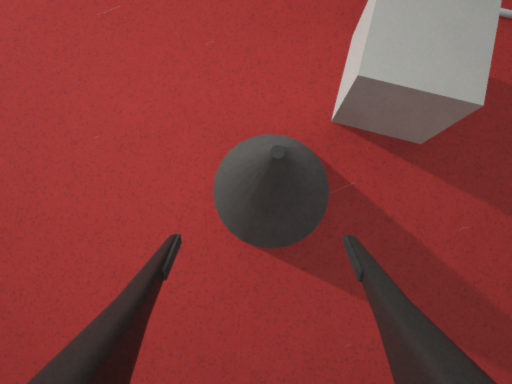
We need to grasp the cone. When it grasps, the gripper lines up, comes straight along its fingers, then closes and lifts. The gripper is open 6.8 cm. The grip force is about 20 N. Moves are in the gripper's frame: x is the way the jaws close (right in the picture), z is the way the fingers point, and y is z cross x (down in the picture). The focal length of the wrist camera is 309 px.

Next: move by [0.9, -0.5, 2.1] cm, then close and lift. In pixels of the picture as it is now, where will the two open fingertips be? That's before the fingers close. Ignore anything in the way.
[208, 204] and [352, 204]

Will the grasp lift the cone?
No.
